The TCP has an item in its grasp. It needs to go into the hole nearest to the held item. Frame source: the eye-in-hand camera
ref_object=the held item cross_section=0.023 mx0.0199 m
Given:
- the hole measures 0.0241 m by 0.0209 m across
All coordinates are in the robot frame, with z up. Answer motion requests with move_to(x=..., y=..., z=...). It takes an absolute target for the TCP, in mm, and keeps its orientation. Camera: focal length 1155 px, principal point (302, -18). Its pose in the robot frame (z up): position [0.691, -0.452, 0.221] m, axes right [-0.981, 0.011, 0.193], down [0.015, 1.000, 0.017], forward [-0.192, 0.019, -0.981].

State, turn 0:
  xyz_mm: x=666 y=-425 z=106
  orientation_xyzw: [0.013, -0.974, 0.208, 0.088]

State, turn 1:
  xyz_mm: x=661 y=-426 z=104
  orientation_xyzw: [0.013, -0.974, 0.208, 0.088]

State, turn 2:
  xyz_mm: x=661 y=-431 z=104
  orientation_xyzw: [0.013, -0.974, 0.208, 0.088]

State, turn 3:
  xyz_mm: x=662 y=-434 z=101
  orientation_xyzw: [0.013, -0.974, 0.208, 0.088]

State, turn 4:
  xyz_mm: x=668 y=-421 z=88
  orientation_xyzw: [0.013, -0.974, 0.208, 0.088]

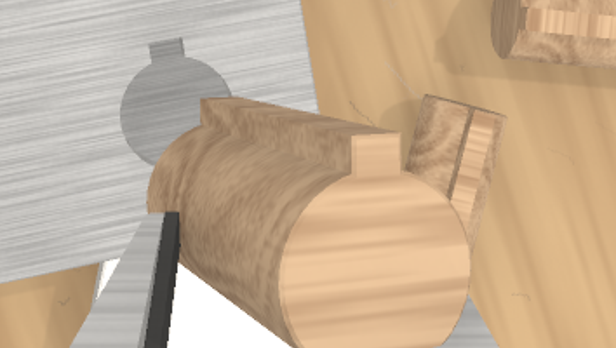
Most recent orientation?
[0.013, -0.974, 0.208, 0.088]
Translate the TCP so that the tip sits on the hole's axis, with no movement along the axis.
move_to(x=668, y=-424, z=88)
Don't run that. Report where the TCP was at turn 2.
x=661 y=-431 z=104
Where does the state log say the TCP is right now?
x=668 y=-421 z=88
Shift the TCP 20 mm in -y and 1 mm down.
move_to(x=668, y=-441, z=87)
